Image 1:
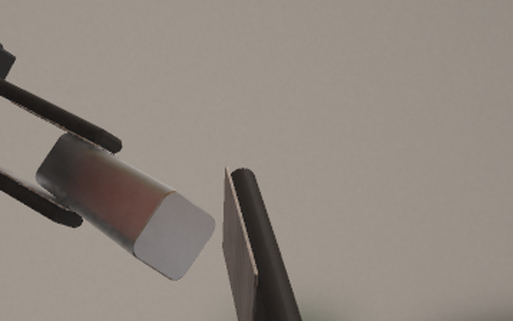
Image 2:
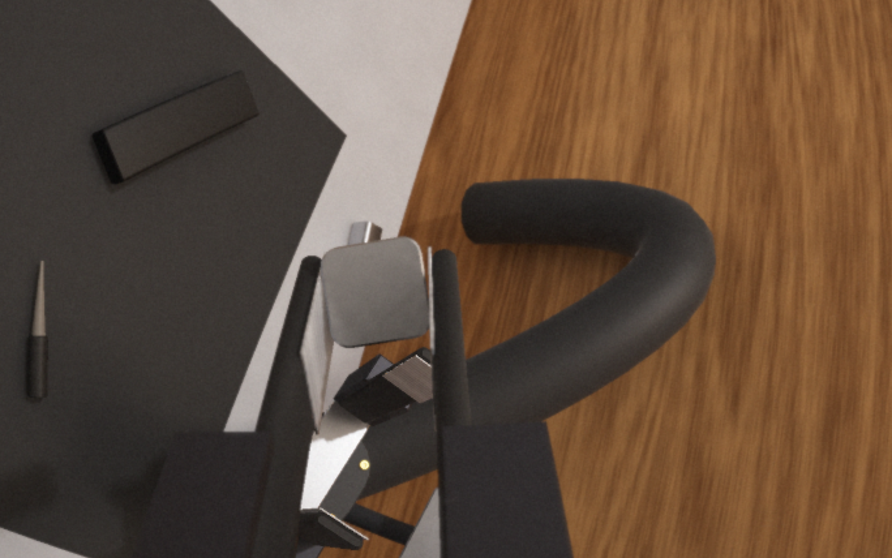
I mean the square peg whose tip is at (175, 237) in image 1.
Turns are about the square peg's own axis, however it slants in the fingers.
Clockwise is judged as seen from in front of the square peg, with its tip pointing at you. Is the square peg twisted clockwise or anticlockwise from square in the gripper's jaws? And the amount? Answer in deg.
7° clockwise
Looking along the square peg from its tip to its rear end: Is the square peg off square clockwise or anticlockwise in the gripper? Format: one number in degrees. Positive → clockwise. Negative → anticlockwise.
7
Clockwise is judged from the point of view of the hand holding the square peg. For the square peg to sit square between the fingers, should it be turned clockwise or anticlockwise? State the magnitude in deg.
7° clockwise
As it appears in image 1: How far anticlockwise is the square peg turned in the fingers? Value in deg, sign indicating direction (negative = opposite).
-7
